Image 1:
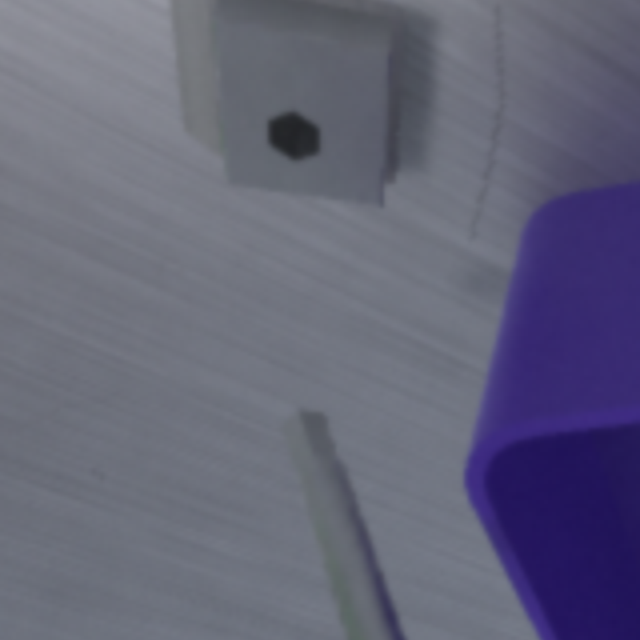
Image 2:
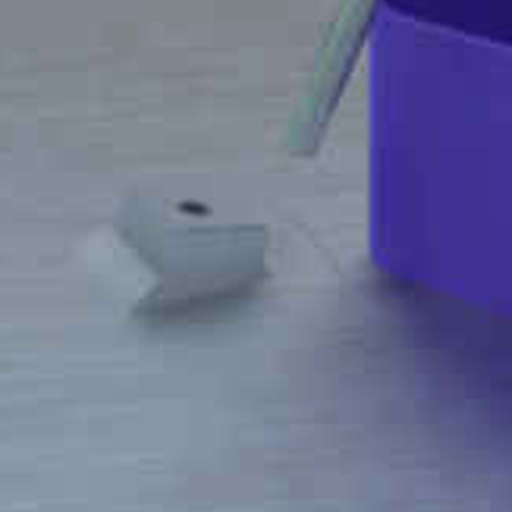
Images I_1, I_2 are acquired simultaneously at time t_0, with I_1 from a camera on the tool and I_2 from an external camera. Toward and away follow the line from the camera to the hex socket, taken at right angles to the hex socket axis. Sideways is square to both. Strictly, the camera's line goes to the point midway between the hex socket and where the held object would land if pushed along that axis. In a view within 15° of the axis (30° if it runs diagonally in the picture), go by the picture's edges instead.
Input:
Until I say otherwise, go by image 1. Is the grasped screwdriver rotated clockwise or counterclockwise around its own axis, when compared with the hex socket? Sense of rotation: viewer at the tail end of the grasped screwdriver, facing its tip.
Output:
counterclockwise
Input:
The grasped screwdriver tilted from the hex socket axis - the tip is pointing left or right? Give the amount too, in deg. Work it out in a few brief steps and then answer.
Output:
Tip at (305, 425)
30 mm back along its center line: (356, 582)
If it were straight, that would be at (292, 588)
The difference has a component of 63.8 px right
At about 8.31 px/mm, that's 63.8 / 8.31 = 7.7 mm
Its tail end leans asin(7.7 / 30) = 15° that way, so its tip points left
Answer: 15° left
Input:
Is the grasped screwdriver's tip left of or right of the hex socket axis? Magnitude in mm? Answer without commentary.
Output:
4.9 mm right
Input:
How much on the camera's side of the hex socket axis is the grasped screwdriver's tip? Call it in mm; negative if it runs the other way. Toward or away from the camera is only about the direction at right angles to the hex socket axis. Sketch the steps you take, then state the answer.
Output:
Image 1: tip at (305, 425), hex socket at (294, 136)
Image 2: tip at (296, 152), hex socket at (194, 208)
Let g be the gap along the axis, d the offset away from image 1's camera, and s the offset to the right in image 1
s ≈ 4.9 mm
In image 1 it looks 38.2 mm out along the axis: 0.5 g + 0.87 d - 0.03 s = 38.2
In image 2 it looks 13.0 mm out along the axis: 0.92 g - 0.35 d + 0.15 s = 13.0
Solving: g = 24.7 mm, d = 29.9 mm
Answer: -29.9
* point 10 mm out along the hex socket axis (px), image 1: (289, 176)
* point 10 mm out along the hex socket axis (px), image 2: (203, 160)
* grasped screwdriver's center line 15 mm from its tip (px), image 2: (328, 78)
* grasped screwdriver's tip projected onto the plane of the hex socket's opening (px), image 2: (273, 276)
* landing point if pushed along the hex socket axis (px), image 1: (313, 317)
